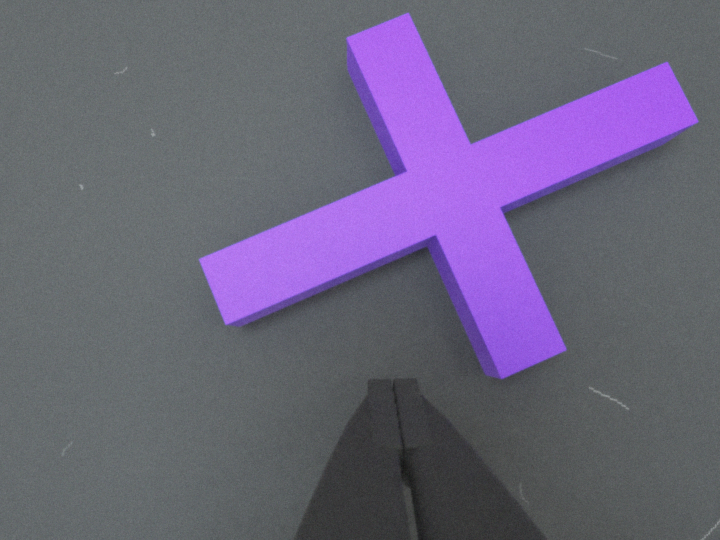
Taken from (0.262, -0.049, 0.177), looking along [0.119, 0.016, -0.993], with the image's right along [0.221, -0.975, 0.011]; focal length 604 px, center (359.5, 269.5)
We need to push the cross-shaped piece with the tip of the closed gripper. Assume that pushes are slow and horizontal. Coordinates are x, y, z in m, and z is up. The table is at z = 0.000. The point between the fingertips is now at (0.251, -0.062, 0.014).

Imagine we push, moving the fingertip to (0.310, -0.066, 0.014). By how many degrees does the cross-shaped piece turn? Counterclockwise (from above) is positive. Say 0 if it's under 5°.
0

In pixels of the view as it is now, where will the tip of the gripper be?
(450, 183)

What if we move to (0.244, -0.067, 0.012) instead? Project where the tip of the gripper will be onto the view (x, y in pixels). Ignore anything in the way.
(403, 424)

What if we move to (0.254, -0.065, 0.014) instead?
(402, 385)

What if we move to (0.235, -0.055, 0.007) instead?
(350, 443)
